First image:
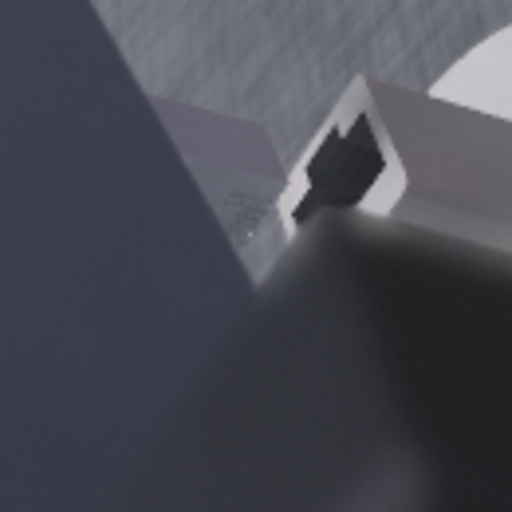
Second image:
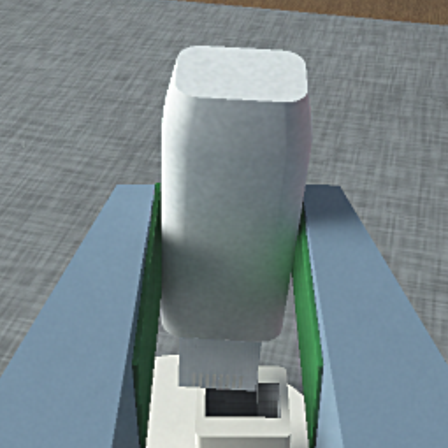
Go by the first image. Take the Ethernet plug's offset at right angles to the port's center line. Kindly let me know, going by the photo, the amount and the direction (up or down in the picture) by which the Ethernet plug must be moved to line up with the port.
Up, 3.1 mm

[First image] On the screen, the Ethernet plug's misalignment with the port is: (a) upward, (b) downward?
(b) downward

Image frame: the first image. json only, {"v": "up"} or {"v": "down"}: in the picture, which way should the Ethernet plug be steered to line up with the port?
{"v": "up"}

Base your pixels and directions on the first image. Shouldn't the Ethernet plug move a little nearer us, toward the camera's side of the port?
Yes

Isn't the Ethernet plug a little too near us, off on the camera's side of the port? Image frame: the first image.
No

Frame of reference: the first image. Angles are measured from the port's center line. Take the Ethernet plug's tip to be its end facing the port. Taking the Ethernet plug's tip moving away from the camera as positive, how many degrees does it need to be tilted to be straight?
-8°

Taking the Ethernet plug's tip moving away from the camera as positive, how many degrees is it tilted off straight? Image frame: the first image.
8°
